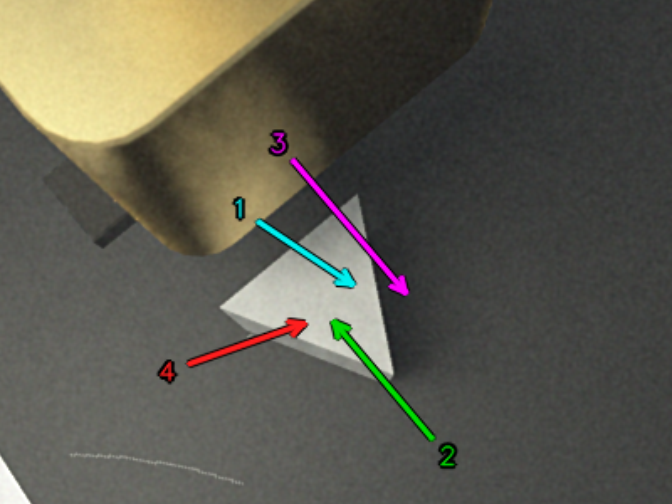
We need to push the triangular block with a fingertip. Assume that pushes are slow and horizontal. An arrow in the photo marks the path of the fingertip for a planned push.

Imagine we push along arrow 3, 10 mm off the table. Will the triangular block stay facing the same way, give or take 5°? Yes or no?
No
